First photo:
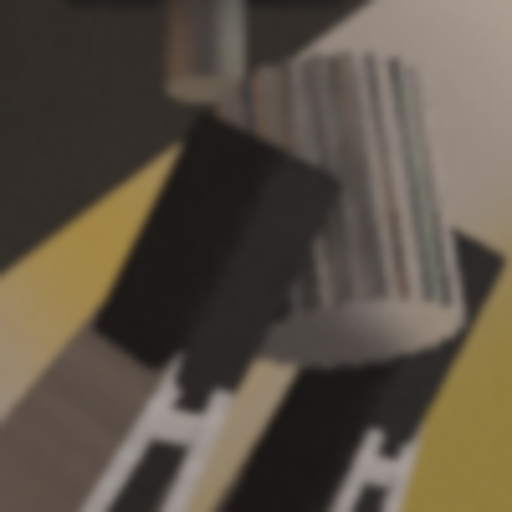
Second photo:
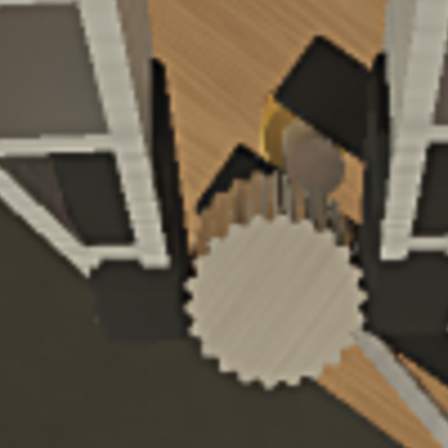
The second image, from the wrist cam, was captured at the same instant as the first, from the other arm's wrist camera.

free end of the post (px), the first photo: [204, 89]
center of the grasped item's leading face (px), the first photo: [322, 98]
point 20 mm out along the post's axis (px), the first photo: [204, 337]
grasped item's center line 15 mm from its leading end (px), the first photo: [347, 278]
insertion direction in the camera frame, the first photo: [0.00, -0.96, 0.29]
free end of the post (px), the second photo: [315, 169]
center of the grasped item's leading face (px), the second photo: [273, 248]
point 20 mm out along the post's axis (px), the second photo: [322, 185]
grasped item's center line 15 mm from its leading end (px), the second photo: [275, 288]
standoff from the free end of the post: 1 mm
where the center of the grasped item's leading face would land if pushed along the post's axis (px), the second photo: [273, 247]
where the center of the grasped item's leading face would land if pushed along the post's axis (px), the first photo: [322, 84]
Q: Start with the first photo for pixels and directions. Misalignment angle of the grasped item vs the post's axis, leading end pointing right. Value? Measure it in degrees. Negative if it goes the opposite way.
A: -6
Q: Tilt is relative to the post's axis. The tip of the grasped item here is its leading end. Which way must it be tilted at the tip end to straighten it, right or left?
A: right
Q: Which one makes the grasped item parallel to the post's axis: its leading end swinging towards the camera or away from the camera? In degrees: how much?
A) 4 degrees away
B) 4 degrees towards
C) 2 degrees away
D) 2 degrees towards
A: B
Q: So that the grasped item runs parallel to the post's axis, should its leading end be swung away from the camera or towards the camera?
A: towards
